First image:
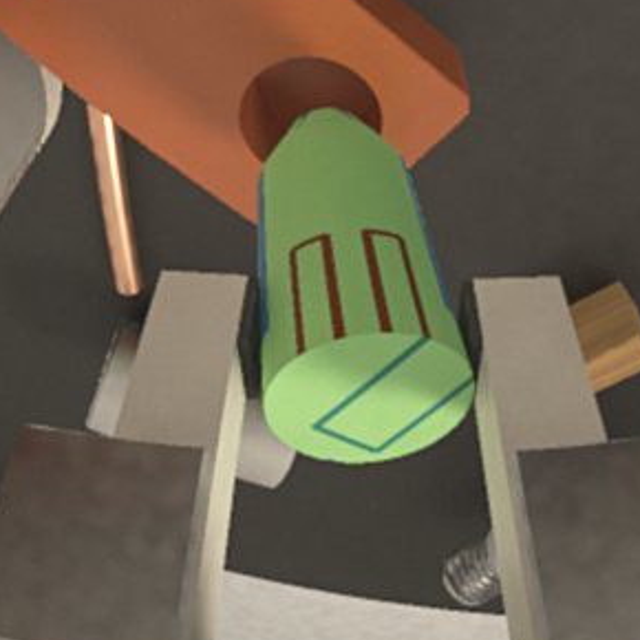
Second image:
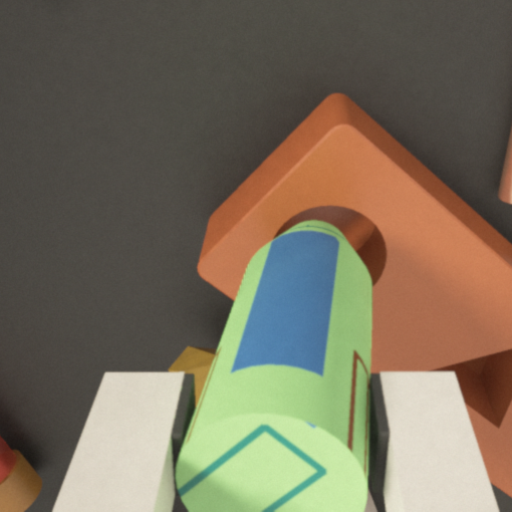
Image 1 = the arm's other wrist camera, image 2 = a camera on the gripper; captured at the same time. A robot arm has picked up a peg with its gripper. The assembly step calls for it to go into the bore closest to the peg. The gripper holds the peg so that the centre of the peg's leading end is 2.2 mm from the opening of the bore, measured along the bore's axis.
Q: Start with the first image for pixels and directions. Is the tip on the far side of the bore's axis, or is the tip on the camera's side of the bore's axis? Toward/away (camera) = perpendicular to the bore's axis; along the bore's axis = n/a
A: far side
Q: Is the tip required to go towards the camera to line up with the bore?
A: yes
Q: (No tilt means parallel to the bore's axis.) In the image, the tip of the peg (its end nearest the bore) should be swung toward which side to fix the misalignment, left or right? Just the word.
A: right
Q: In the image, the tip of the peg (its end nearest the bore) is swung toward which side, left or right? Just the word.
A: left
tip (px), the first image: (326, 142)
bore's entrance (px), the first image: (310, 121)
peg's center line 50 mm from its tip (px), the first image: (352, 303)
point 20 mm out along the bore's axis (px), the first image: (303, 173)
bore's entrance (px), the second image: (328, 257)
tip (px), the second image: (315, 249)
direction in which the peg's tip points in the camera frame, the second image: [0.07, -0.38, 0.92]
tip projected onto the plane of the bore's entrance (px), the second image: (315, 244)
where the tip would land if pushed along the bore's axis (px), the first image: (327, 137)
